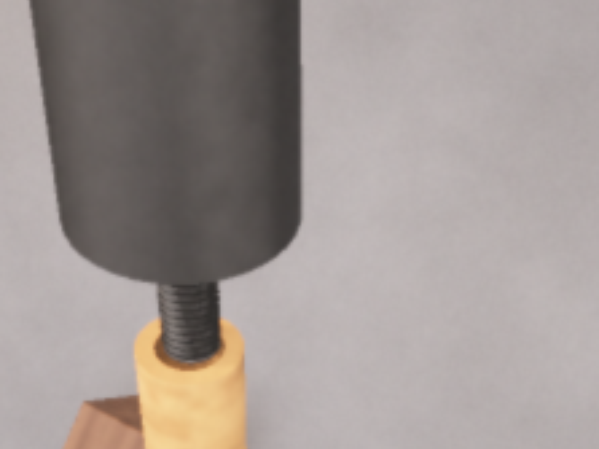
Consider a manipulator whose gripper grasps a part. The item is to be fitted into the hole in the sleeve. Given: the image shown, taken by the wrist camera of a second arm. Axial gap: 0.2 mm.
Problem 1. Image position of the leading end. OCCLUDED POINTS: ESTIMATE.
(192, 345)
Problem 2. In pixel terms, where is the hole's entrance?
(189, 346)
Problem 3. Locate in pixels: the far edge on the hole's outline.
(188, 323)
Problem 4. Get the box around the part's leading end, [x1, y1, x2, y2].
[162, 326, 221, 364]
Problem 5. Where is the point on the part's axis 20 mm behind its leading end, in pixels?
(179, 171)
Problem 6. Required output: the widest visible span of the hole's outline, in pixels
71
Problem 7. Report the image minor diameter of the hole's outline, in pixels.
47
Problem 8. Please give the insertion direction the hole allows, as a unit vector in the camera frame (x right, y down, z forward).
[-0.07, 0.67, 0.74]
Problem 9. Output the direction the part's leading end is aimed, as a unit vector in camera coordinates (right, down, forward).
[-0.07, 0.67, 0.74]
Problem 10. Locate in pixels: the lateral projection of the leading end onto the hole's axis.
(189, 345)
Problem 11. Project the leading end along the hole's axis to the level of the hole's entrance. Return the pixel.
(192, 346)
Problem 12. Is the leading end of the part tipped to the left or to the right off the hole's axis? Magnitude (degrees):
0°
